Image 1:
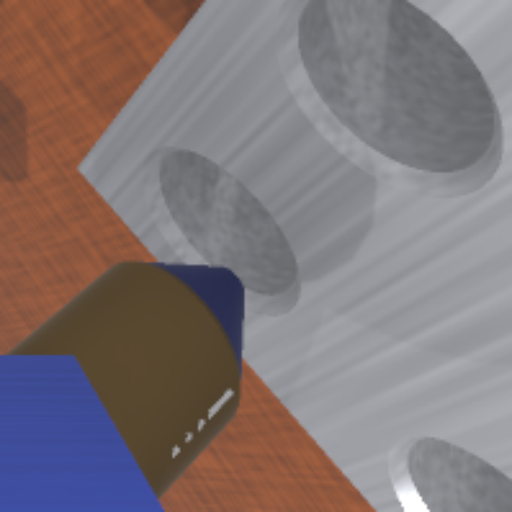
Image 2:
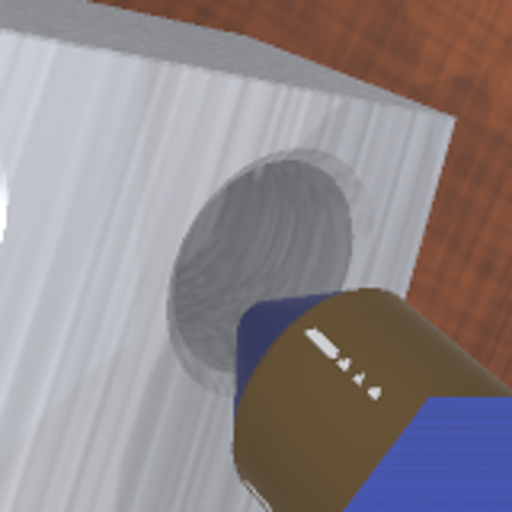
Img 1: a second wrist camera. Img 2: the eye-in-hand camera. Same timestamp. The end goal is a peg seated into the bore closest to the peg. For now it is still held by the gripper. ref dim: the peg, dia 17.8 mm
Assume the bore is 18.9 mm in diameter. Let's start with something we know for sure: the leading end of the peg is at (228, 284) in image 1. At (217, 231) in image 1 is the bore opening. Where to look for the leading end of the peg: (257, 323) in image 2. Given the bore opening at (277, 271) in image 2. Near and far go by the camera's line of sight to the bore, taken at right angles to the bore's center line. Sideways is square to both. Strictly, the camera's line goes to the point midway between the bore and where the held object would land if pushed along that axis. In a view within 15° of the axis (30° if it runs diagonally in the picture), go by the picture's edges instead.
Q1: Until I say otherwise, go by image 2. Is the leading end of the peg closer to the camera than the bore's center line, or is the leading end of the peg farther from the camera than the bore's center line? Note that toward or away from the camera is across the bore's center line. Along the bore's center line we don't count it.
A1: Closer

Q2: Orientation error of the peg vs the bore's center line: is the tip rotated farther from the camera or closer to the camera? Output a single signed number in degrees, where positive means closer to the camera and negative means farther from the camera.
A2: 7

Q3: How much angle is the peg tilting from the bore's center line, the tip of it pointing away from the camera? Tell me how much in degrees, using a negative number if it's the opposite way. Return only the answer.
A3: -7

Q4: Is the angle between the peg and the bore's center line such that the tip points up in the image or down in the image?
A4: Up

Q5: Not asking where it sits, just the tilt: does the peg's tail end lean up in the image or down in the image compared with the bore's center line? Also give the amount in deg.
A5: Down, 8 degrees
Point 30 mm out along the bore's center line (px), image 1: (24, 433)
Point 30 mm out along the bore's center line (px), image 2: (501, 404)
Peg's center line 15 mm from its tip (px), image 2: (362, 425)
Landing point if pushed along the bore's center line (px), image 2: (227, 303)
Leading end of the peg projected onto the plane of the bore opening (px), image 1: (256, 254)

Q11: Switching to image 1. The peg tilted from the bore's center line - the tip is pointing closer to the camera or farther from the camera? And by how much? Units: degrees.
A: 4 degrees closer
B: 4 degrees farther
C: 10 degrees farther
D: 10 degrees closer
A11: C

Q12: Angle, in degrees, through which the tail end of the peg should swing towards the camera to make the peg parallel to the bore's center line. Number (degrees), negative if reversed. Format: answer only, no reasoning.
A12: -10
